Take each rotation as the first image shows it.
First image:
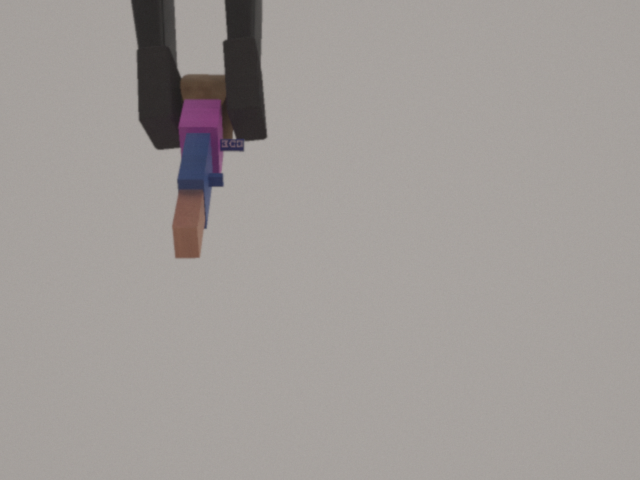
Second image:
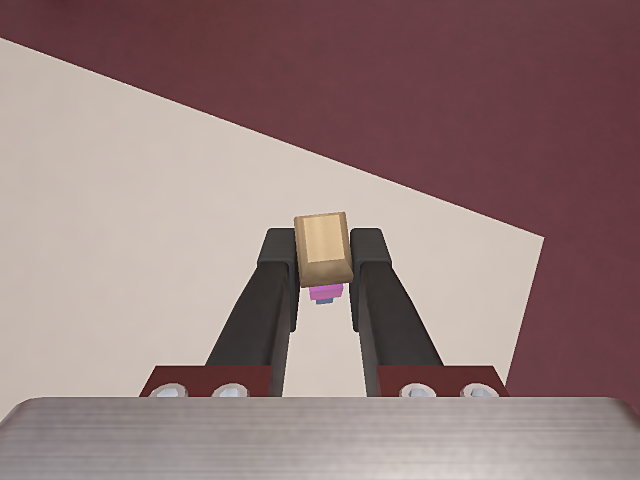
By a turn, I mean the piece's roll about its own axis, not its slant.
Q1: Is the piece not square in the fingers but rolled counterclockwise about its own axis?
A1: No
